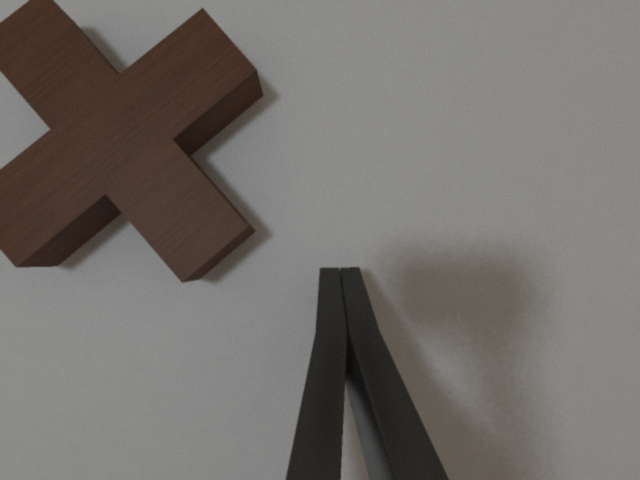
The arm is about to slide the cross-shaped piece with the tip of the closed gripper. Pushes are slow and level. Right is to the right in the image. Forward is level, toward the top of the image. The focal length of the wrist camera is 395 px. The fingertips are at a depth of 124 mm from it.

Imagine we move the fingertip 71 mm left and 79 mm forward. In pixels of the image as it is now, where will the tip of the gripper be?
(115, 43)

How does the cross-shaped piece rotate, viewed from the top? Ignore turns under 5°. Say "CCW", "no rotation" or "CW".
CCW

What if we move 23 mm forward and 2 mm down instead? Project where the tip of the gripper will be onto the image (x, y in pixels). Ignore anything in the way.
(337, 221)
